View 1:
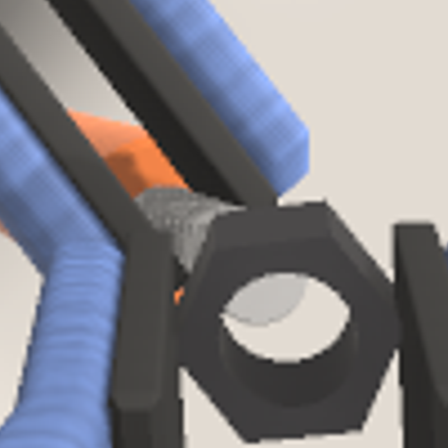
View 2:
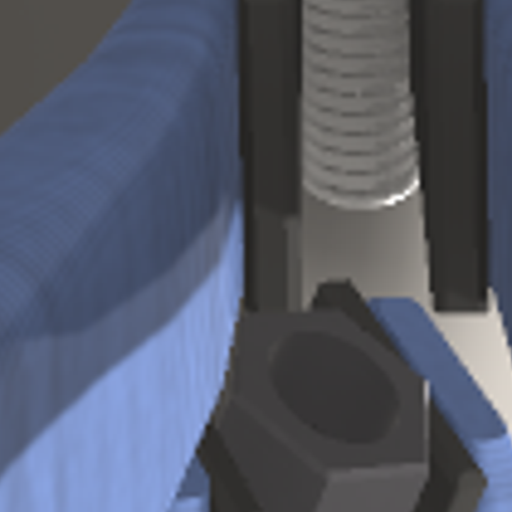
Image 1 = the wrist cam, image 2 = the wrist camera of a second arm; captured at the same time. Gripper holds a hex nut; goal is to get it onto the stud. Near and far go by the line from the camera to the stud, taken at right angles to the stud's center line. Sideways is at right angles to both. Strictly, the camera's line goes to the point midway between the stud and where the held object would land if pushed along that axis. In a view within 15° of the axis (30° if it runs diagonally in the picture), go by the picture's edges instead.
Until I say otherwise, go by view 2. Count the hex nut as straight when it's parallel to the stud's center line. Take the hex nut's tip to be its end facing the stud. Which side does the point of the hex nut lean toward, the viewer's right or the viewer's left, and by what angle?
The viewer's right, 21°
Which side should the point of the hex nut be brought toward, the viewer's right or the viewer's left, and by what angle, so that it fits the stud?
The viewer's left, 21°
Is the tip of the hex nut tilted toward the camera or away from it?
toward
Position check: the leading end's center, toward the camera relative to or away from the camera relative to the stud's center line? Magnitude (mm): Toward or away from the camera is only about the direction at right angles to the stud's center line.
Toward, 1.1 mm
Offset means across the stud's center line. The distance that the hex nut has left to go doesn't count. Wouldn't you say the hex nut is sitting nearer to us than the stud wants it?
Yes
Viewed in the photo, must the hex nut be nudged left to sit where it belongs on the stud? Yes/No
No
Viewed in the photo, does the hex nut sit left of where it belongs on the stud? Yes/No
Yes
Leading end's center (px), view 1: (284, 297)
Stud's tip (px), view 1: (259, 271)
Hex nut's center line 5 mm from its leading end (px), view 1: (287, 339)
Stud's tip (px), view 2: (359, 171)
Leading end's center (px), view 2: (334, 385)
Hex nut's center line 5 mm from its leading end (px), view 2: (298, 470)
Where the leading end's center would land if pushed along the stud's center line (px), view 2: (329, 186)
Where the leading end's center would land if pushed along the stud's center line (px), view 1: (227, 271)
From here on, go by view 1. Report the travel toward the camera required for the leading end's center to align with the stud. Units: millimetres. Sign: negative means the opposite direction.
-1.6
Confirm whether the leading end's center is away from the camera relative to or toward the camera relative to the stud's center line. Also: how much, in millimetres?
Toward, 1.6 mm
